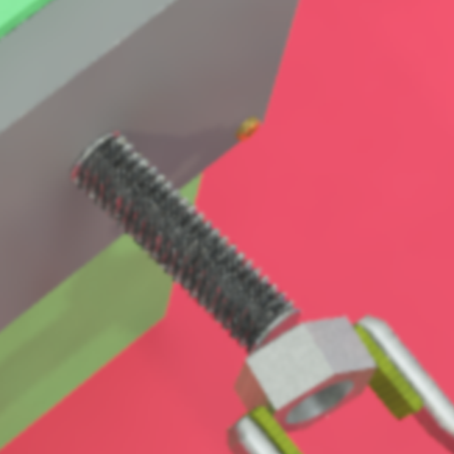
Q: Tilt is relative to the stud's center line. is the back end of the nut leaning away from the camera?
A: no
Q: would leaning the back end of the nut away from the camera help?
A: yes
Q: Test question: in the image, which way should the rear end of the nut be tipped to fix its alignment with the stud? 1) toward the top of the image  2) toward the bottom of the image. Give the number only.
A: 1
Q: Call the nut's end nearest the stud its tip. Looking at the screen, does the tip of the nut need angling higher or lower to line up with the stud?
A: Lower
